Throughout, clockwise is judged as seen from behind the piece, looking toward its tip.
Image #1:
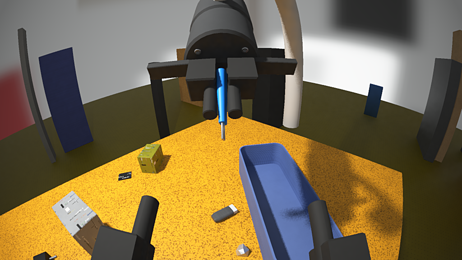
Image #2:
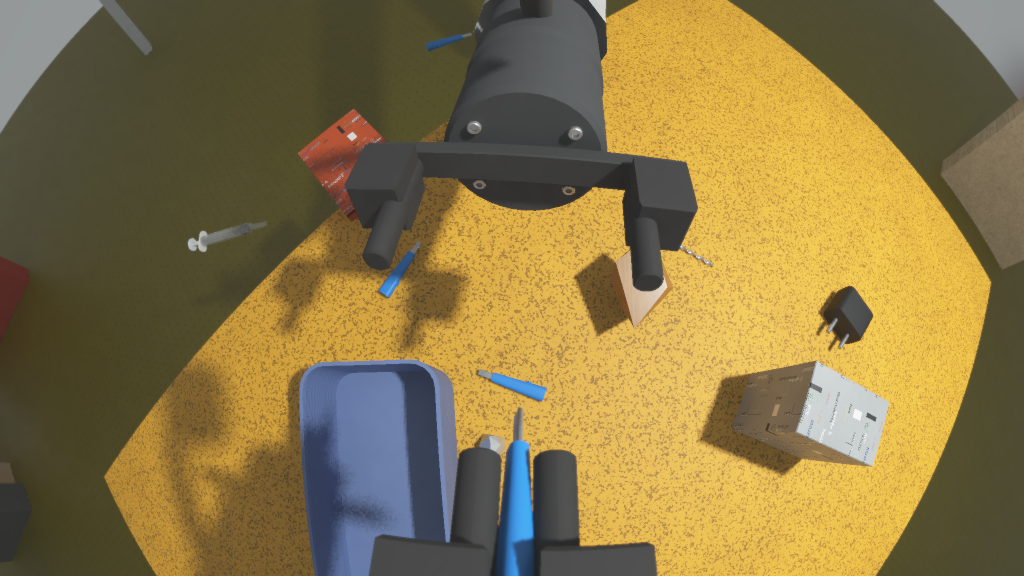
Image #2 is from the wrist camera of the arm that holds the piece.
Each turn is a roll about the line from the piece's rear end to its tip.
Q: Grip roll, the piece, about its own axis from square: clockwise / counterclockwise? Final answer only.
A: Clockwise
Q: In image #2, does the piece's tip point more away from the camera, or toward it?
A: Away
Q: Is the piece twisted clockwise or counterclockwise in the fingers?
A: Clockwise
